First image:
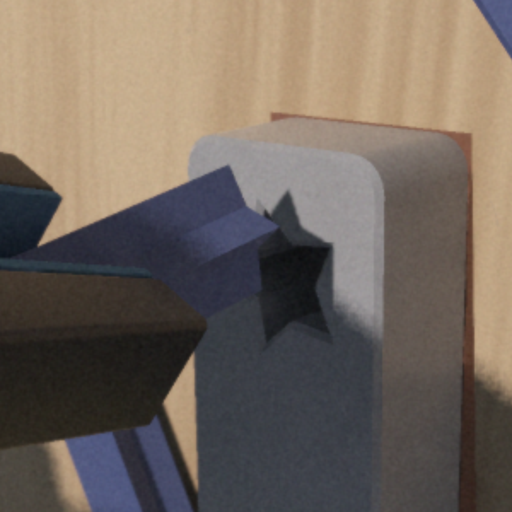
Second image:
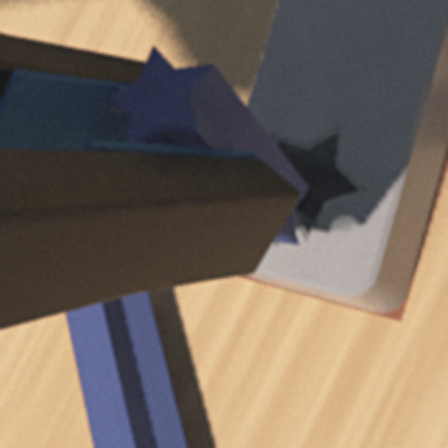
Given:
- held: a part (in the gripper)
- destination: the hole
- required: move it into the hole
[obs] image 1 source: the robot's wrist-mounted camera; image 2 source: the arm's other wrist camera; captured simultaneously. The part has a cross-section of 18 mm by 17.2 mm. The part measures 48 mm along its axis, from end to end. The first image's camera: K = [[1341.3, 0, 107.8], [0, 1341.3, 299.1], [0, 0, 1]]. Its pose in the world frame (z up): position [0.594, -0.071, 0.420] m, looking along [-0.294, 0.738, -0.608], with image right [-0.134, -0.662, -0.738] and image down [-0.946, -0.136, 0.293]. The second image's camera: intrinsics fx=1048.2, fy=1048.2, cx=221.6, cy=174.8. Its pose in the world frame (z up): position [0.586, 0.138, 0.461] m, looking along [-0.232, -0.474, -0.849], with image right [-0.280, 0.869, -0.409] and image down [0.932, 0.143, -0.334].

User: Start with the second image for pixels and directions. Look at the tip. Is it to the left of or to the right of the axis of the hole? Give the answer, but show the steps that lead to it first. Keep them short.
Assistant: Tip at (265, 215), hole at (306, 177)
Gap along the axis ≈ 10.1 mm
Pushed straight in, it lands at (286, 228)
Its miss has a component of 20.5 px to the left
Scale that way ≈ 4.9 px/mm
Offset = 20.5 / 4.9 = 4.2 mm
Answer: Left
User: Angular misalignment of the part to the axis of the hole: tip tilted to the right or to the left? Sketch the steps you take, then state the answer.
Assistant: Tip at (265, 215)
30 mm back along its center line: (203, 147)
If it were straight, that would be at (190, 171)
The difference has a component of 11.4 px to the right
At about 5.69 px/mm, that's 11.4 / 5.69 = 2.0 mm
Its rear end leans asin(2.0 / 30) = 4° that way, so its tip points to the left
Answer: Left
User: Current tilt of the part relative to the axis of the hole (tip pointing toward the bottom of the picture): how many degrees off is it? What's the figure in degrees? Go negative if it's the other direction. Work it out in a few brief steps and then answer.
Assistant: Tip at (265, 215)
30 mm back along its center line: (203, 147)
If it were straight, that would be at (190, 171)
The difference has a component of 22.9 px toward the top of the picture
At about 6.0 px/mm, that's 22.9 / 6.0 = 3.8 mm
Its rear end leans asin(3.8 / 30) = 7° that way, so its tip points toward the bottom of the picture
Answer: 7
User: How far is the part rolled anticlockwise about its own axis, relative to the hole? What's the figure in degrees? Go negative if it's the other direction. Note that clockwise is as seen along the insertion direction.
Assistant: -25
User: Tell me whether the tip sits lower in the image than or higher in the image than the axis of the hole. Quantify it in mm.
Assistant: 9.5 mm lower
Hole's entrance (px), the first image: (278, 282)
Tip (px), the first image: (233, 227)
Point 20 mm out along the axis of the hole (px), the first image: (180, 313)
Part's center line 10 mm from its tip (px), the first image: (182, 251)
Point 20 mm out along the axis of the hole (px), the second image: (264, 147)
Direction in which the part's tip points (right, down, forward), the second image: [0.37, 0.39, 0.84]
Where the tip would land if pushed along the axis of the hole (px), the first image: (282, 213)
